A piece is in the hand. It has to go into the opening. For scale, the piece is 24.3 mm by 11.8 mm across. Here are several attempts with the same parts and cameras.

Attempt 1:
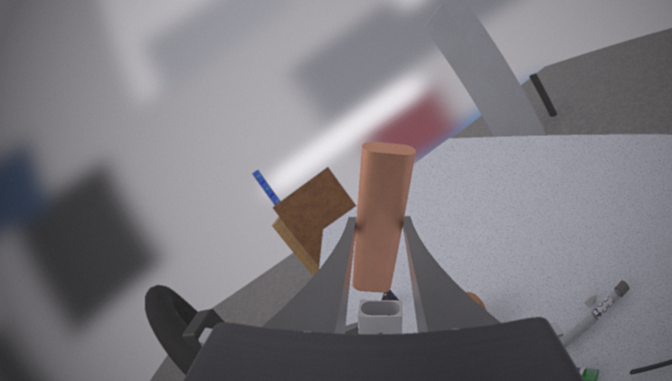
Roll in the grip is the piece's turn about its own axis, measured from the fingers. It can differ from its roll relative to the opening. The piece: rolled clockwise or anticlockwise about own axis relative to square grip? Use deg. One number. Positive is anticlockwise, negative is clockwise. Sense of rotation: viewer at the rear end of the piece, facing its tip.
-1
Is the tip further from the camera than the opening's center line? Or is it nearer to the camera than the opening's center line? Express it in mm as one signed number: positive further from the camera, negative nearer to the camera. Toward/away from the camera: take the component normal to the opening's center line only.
1.1

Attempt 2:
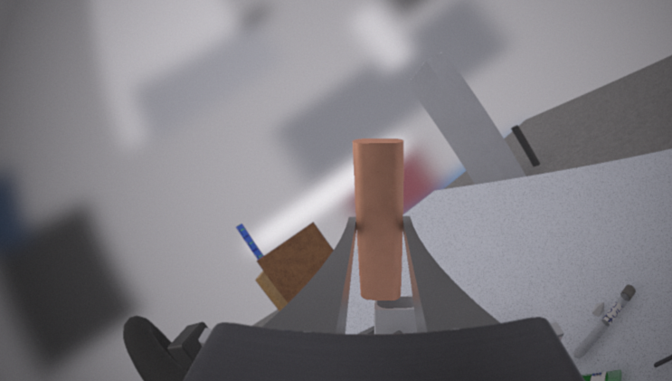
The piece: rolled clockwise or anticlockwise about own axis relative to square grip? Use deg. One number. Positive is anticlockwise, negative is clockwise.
-4
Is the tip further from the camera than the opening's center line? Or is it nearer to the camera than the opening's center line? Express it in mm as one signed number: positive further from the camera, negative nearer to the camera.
-1.6

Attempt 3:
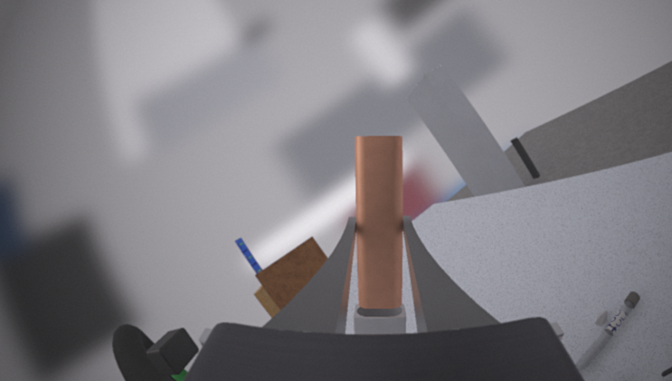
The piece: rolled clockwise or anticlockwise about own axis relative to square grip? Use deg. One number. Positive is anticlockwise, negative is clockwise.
0
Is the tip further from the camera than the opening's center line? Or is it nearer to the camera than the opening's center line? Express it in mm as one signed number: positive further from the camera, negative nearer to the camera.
-0.3

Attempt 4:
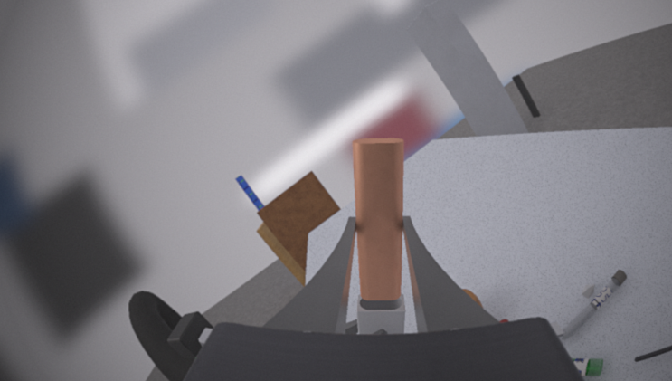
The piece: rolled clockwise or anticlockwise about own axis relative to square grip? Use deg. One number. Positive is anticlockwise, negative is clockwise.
0
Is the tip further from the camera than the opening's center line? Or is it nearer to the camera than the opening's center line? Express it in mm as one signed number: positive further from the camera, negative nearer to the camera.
0.0

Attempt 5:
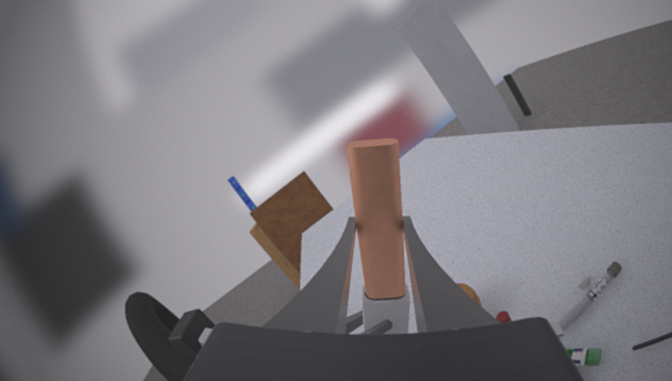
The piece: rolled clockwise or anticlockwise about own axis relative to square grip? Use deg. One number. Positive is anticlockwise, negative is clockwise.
0
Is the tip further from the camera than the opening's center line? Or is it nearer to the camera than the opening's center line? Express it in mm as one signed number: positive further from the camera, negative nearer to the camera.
-2.2

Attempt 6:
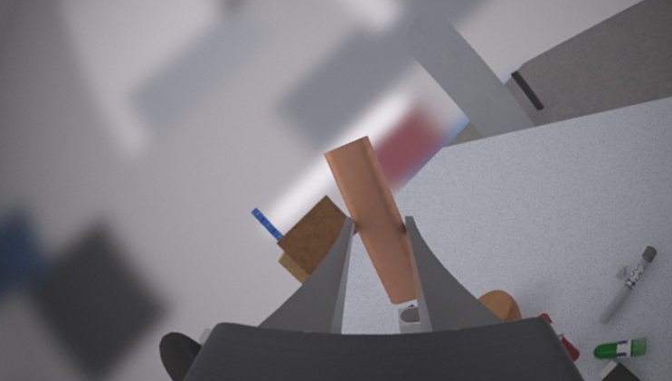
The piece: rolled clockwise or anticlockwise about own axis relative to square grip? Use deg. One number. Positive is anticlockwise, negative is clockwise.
-7
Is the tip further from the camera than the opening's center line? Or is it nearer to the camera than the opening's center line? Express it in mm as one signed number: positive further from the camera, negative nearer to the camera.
-0.3

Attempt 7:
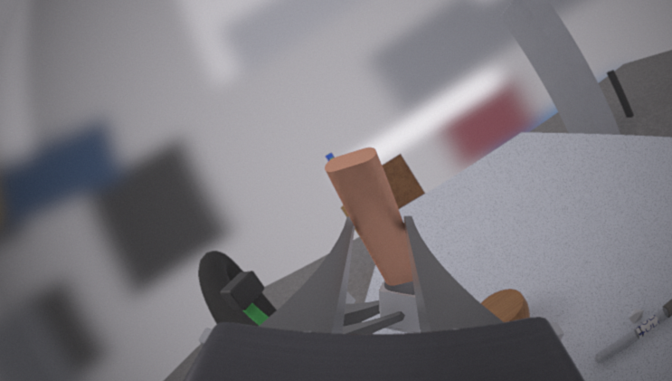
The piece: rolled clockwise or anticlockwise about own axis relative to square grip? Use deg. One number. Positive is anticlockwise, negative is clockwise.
3
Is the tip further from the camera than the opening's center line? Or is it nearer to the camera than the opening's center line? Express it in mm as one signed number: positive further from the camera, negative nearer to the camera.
0.1
